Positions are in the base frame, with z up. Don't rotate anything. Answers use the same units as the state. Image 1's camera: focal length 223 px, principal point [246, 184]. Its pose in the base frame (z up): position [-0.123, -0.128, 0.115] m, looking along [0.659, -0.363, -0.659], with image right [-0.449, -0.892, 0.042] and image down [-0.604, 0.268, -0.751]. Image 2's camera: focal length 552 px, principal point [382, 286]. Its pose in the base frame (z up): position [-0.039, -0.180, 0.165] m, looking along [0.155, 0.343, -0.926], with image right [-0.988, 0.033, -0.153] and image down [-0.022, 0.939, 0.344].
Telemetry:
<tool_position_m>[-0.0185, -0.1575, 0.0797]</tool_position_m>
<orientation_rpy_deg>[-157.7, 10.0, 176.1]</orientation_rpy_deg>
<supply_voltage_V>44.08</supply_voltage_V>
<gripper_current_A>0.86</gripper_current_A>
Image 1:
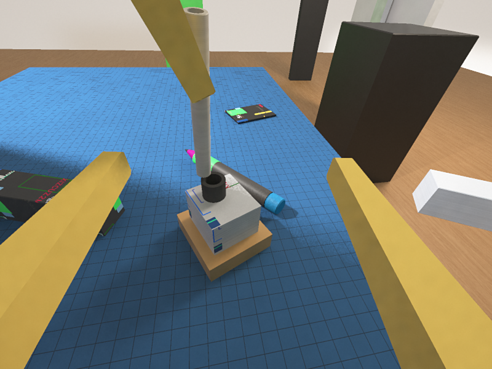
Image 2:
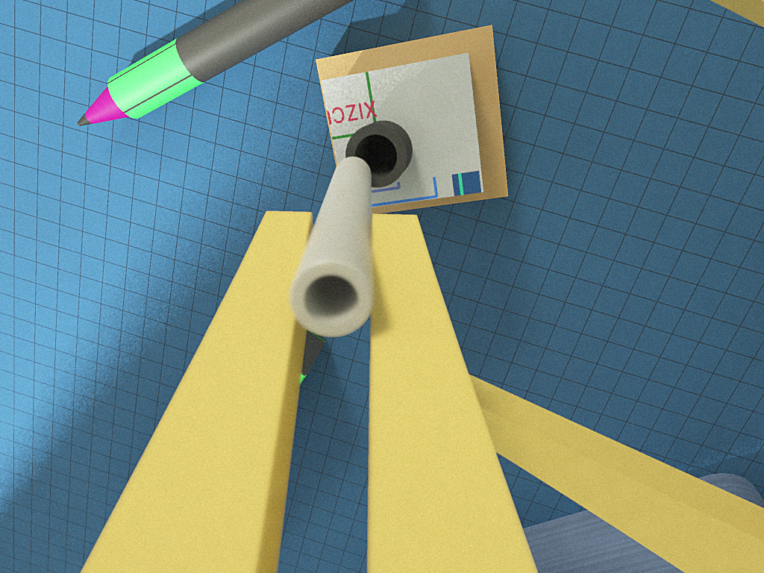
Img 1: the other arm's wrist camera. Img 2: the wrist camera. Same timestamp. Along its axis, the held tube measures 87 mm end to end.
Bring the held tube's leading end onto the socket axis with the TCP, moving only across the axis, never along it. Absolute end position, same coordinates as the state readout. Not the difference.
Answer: [-0.0242, -0.1618, 0.0797]

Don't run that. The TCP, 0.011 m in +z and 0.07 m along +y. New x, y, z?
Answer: [-0.0185, -0.0875, 0.0907]
